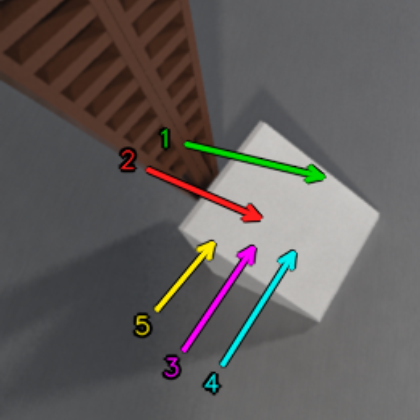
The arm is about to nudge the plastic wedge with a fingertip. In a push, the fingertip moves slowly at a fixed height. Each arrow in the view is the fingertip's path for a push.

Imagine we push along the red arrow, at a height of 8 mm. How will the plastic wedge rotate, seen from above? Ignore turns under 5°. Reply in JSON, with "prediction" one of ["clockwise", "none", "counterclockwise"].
{"prediction": "none"}
